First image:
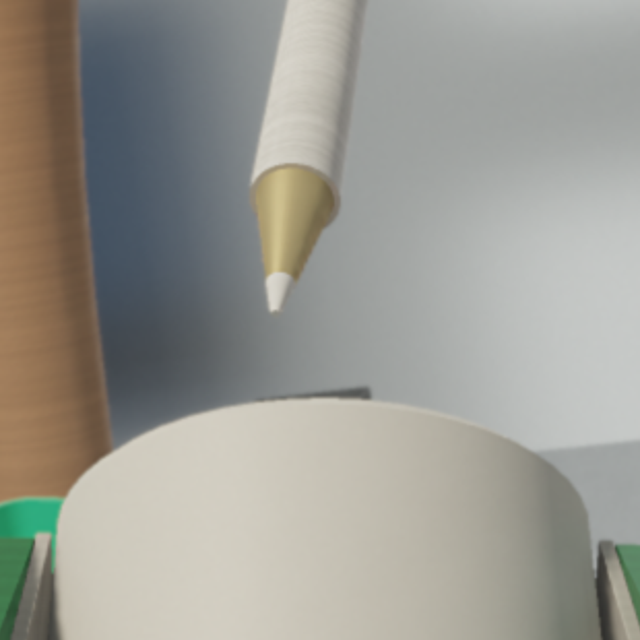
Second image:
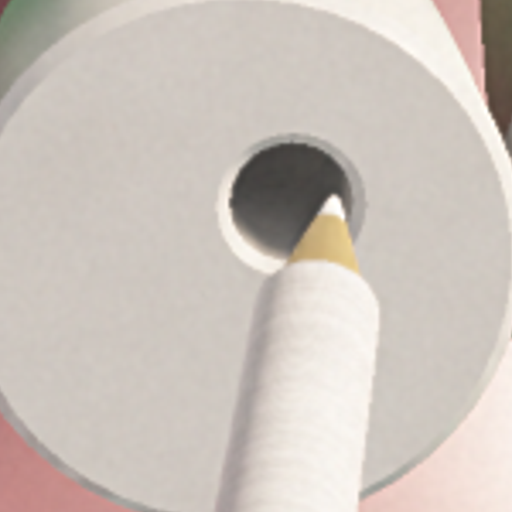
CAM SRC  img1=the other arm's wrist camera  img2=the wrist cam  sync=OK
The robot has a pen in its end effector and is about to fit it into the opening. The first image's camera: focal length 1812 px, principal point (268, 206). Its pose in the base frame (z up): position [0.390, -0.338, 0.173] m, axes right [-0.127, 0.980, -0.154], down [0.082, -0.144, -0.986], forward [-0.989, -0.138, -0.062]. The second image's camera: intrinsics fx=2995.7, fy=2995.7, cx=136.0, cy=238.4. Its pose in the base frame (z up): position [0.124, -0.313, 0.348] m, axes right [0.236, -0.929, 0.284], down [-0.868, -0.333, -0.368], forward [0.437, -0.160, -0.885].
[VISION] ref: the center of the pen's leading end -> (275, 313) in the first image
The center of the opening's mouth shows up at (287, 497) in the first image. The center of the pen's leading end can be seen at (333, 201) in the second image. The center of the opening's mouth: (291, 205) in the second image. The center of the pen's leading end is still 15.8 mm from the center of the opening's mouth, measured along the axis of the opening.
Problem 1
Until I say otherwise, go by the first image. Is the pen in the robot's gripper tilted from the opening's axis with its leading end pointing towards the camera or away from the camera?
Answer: towards

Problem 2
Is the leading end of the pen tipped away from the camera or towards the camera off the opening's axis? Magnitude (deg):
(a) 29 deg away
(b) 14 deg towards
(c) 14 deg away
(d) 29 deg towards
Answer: b

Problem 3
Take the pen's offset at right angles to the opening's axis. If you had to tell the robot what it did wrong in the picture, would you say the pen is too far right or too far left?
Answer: I'd say it's too far left.

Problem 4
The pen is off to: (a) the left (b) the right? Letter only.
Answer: a

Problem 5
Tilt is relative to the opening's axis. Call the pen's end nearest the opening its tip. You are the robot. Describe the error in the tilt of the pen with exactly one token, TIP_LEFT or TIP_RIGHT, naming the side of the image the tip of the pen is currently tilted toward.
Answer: TIP_LEFT

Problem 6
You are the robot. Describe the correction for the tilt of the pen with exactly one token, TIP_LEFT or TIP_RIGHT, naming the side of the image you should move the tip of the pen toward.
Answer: TIP_RIGHT

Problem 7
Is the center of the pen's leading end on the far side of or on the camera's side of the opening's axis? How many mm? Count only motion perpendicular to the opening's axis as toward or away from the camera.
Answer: camera's side, 5 mm

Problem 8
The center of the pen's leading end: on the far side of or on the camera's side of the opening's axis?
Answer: camera's side
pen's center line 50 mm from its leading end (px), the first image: (326, 16)
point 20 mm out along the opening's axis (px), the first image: (288, 308)
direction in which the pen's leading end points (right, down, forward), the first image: [-0.12, 0.62, -0.78]
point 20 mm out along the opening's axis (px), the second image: (308, 281)
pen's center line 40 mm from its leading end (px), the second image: (286, 501)
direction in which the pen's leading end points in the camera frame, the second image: [0.13, -0.49, 0.86]
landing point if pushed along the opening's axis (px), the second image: (318, 146)
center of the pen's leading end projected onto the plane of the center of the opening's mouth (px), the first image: (273, 467)

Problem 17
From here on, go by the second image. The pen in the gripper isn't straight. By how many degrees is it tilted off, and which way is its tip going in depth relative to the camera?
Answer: 10°, tip toward the camera

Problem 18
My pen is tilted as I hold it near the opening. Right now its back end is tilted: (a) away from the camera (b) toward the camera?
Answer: a

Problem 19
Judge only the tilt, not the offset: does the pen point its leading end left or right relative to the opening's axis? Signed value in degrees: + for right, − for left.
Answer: 11

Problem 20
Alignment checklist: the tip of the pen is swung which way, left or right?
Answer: right
